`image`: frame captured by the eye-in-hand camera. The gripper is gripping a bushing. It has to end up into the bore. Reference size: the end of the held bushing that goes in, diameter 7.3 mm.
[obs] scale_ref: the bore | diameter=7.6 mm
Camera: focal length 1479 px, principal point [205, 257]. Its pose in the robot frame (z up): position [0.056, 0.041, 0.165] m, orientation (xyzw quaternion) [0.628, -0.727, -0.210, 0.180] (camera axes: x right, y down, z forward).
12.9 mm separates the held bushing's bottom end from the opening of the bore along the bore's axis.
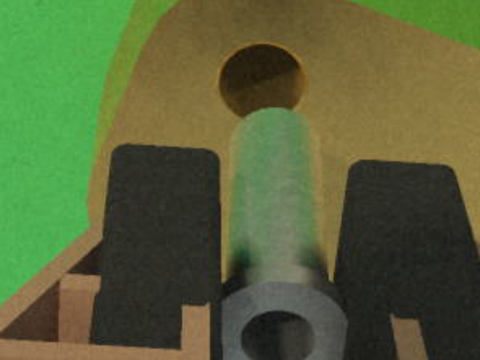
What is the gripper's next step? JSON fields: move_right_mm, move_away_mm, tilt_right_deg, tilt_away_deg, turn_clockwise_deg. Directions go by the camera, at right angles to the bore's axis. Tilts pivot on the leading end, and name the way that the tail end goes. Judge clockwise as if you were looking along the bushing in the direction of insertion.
{"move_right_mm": -0.7, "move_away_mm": 0.7, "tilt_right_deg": 2, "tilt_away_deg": -4, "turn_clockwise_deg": 0}
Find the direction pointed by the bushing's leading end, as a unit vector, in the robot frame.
[0.07, -0.04, -1.00]
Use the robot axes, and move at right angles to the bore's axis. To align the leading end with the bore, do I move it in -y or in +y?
+y
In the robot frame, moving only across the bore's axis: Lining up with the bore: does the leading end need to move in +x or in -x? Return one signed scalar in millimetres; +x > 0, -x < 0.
-0.6
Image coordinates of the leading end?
[274, 146]
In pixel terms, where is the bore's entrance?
[261, 85]
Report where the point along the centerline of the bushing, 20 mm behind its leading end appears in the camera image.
[277, 299]
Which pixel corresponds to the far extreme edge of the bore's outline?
[264, 123]
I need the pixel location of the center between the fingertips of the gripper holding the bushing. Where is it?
[273, 257]
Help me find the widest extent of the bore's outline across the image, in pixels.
86 px
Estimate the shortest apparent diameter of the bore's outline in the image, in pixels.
78 px
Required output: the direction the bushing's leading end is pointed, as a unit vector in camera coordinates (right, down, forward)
[0.03, -0.59, 0.81]
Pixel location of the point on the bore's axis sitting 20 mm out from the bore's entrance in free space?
[269, 198]
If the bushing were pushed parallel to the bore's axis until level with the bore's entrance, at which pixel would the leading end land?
[269, 77]
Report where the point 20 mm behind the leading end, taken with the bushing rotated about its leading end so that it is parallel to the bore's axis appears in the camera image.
[285, 282]
